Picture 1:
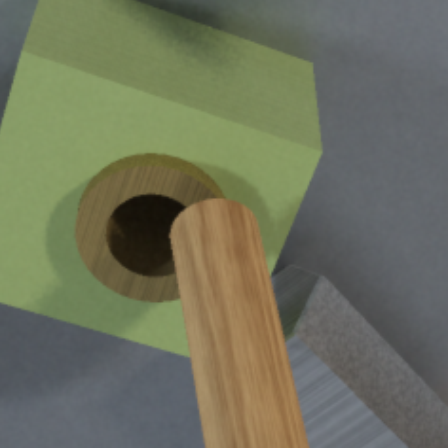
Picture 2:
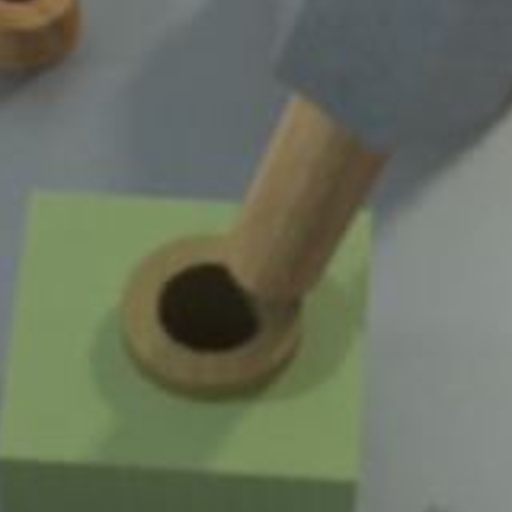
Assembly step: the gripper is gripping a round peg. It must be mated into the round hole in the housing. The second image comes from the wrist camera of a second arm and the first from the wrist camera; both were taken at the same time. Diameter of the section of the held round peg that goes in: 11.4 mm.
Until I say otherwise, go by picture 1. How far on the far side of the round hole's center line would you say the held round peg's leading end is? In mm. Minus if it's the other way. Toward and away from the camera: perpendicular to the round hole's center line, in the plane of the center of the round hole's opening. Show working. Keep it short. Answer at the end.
Picture 1: tip at (214, 232), round hole at (153, 236)
Picture 2: tip at (276, 253), round hole at (211, 307)
Let g be the gap along the axis, d the offset away from picture 1's camera, and s the offset to the right in picture 1
s ≈ 7.8 mm
In picture 1 it looks -1.4 mm out along the axis: 0.48 g + 0.88 d - 0.04 s = -1.4
In picture 2 it looks 6.0 mm out along the axis: 0.57 g - 0.81 d + 0.15 s = 6.0
Solving: g = 3.8 mm, d = -3.3 mm
Answer: -3.3
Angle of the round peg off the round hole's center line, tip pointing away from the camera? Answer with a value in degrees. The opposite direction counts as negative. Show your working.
Tip at (214, 232)
30 mm back along its center line: (248, 404)
If it were straight, that would be at (210, 361)
The difference has a component of 46.1 px away from the camera
At about 7.28 px/mm, that's 46.1 / 7.28 = 6.3 mm
Its rear end leans asin(6.3 / 30) = 12° that way, so its tip points towards the camera
Answer: -12
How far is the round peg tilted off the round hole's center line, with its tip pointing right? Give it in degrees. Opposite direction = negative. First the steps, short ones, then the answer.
Tip at (214, 232)
30 mm back along its center line: (248, 404)
If it were straight, that would be at (210, 361)
The difference has a component of 42.1 px right
At about 8.87 px/mm, that's 42.1 / 8.87 = 4.7 mm
Its rear end leans asin(4.7 / 30) = 9° that way, so its tip points left
Answer: -9
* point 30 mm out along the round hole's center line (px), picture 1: (140, 361)
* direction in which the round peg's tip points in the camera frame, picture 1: [-0.19, -0.74, 0.64]
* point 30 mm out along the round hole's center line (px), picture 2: (211, 138)
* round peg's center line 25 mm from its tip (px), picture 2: (329, 150)
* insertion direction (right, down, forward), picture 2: [0.01, 0.50, 0.87]
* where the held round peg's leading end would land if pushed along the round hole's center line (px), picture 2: (275, 273)
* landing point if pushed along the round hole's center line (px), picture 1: (214, 218)
